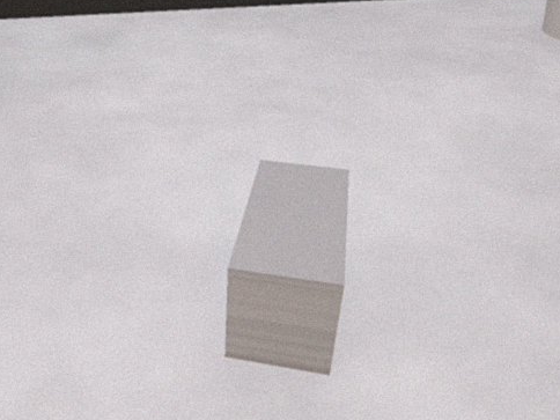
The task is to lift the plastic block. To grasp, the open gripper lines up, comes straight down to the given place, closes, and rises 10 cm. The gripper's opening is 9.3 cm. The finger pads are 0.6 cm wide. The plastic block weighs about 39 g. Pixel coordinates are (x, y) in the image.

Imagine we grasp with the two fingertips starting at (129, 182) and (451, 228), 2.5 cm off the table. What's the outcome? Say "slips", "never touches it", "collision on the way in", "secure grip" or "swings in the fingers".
secure grip
